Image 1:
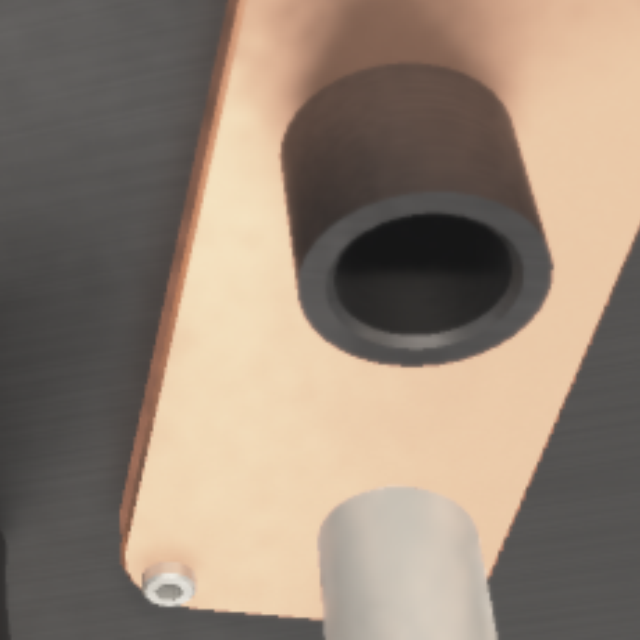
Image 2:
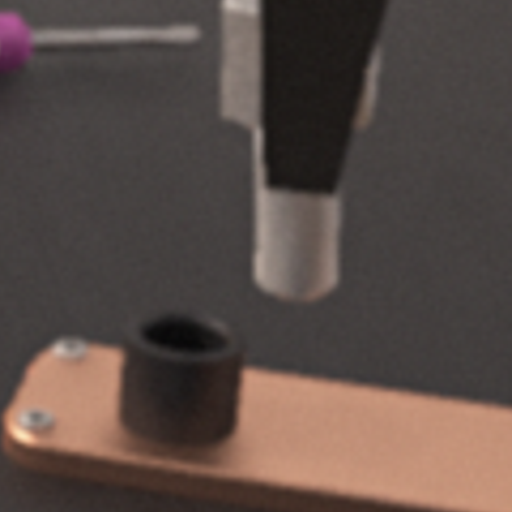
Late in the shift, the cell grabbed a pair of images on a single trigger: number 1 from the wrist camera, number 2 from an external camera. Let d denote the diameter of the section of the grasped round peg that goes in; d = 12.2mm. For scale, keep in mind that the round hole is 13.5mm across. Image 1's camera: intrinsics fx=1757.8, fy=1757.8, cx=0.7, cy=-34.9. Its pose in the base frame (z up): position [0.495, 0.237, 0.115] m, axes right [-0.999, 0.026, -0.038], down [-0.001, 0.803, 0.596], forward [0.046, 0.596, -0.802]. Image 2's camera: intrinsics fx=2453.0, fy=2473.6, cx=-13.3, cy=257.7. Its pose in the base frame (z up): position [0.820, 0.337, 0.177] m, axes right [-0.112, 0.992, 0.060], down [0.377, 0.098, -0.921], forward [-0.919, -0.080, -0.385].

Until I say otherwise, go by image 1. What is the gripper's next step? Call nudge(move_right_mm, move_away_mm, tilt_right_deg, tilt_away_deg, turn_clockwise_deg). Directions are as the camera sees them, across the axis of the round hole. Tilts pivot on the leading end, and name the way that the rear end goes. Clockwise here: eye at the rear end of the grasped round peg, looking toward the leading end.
nudge(5.5, -15.3, 1, 6, 0)
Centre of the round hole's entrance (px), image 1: (424, 283)
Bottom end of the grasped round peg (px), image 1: (396, 530)
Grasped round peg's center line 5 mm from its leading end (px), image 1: (402, 583)
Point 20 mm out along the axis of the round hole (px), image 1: (470, 502)
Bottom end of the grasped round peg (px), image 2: (296, 285)
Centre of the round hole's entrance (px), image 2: (185, 333)
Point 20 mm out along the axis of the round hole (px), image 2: (197, 213)
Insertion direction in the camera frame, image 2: [-0.06, 0.92, 0.38]
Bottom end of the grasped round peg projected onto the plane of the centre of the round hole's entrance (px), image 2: (289, 349)
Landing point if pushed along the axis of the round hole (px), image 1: (377, 419)
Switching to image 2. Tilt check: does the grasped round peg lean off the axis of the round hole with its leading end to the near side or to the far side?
Far side
